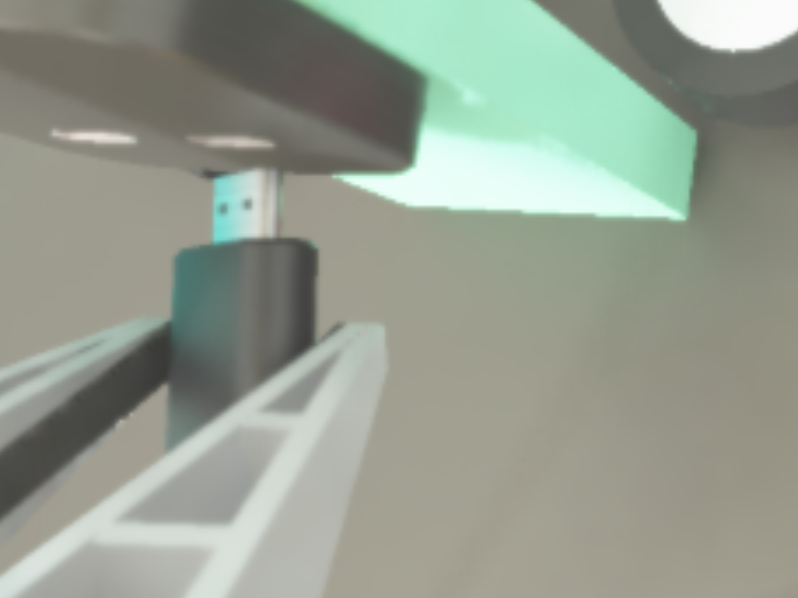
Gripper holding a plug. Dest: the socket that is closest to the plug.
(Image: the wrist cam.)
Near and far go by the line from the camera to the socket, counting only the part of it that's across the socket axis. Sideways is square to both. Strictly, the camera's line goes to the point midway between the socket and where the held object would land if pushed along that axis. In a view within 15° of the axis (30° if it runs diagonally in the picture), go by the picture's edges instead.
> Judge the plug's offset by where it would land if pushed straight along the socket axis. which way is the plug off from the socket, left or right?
right
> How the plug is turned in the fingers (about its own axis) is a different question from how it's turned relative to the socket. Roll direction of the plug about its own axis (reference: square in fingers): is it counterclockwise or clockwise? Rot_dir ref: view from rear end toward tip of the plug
Counterclockwise
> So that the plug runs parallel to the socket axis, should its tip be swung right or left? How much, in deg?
Right, 9 degrees
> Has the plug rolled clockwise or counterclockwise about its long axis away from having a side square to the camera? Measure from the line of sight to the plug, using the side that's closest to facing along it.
Clockwise
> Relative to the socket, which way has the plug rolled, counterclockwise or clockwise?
Counterclockwise
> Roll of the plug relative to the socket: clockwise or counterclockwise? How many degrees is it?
Counterclockwise, 18 degrees
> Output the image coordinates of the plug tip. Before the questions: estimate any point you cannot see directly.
(248, 173)
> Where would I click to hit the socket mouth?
(230, 142)
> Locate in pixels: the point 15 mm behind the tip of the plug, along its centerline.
(242, 332)
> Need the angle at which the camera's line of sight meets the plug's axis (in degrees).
79 degrees
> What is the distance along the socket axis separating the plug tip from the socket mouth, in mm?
2 mm
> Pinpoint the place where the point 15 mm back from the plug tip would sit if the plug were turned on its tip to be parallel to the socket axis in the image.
(215, 331)
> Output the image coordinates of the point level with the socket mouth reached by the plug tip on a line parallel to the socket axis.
(253, 150)
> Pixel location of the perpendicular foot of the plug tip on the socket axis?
(225, 165)
